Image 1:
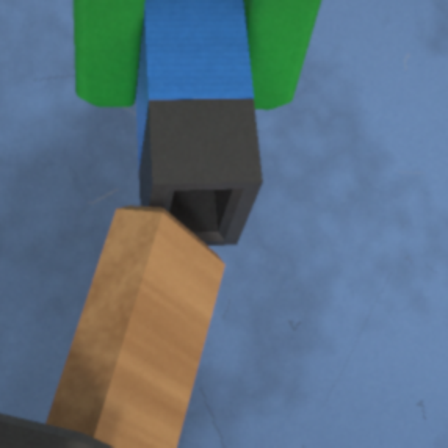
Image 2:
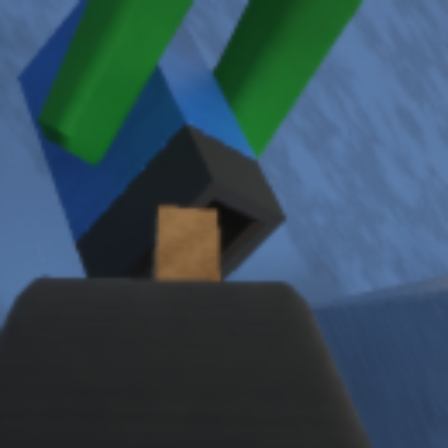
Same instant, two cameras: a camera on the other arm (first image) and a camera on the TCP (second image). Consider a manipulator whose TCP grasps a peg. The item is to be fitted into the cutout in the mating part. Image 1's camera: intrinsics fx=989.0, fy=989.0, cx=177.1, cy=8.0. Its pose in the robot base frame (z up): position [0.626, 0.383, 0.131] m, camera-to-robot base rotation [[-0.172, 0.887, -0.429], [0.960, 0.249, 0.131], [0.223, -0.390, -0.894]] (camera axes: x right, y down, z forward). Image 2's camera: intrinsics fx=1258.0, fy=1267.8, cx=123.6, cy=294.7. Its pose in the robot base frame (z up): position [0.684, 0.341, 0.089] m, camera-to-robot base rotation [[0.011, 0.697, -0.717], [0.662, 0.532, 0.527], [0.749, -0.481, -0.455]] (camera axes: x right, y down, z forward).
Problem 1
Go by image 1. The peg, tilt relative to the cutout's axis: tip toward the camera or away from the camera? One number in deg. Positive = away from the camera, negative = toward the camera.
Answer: -2
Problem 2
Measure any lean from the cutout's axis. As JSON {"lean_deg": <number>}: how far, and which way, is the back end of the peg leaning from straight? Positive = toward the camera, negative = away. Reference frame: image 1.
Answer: {"lean_deg": -2}
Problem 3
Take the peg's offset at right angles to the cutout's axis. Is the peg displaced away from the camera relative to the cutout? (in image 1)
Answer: No
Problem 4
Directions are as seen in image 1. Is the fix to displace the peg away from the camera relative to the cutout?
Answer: Yes
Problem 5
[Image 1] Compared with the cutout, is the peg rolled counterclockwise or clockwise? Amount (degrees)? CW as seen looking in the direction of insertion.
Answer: counterclockwise, 35°
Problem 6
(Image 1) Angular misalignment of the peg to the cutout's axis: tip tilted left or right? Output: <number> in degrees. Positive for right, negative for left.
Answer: 19
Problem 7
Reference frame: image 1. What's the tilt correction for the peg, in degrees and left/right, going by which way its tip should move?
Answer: 19° left
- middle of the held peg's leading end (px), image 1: (174, 230)
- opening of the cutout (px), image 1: (198, 217)
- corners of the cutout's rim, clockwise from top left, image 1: (175, 193), (235, 191), (218, 238), (164, 239)
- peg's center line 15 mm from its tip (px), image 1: (122, 405)
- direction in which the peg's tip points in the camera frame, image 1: [0.28, -0.83, 0.48]
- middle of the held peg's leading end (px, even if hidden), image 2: (181, 259)
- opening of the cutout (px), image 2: (190, 261)
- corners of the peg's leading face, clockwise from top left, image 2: (166, 208), (208, 212), (195, 308), (155, 304)
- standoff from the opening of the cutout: 1.4 mm
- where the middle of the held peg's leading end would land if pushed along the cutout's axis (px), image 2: (176, 248)
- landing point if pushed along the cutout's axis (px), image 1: (173, 215)
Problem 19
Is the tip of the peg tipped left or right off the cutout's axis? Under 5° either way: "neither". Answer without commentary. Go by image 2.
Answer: right
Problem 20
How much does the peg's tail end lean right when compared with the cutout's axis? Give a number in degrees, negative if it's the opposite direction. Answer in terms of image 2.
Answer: -13
